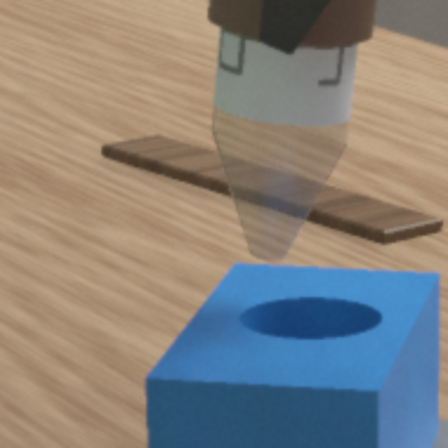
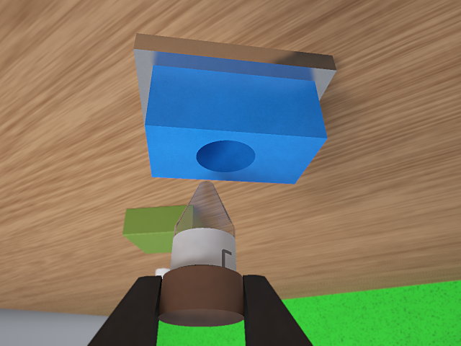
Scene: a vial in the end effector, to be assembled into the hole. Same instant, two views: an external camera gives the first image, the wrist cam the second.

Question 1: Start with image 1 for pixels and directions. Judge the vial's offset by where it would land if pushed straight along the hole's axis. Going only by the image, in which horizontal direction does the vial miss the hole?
Leftward
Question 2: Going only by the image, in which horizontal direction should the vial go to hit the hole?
Rightward
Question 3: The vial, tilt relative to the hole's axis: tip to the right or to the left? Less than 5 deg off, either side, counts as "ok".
Left
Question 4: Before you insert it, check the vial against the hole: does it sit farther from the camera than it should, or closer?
Farther
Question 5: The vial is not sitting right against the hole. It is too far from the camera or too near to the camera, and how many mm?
Too far from the camera, by 8.4 mm.
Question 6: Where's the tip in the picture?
(267, 256)
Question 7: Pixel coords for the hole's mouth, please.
(311, 317)
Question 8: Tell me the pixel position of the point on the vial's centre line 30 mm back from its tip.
(285, 76)
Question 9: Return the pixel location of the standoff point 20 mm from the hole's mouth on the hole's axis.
(309, 198)
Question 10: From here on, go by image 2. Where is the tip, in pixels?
(206, 184)
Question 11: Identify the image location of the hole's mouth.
(225, 157)
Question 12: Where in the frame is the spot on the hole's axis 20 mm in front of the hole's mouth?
(226, 203)
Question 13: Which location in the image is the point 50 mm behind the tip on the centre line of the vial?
(201, 318)
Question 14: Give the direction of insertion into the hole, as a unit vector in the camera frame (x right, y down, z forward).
[-0.03, -0.87, 0.49]
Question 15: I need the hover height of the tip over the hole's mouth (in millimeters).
8.2 mm
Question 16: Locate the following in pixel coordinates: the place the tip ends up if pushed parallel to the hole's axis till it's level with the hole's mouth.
(206, 167)
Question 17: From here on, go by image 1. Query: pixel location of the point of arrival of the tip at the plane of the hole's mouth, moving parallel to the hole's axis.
(268, 303)
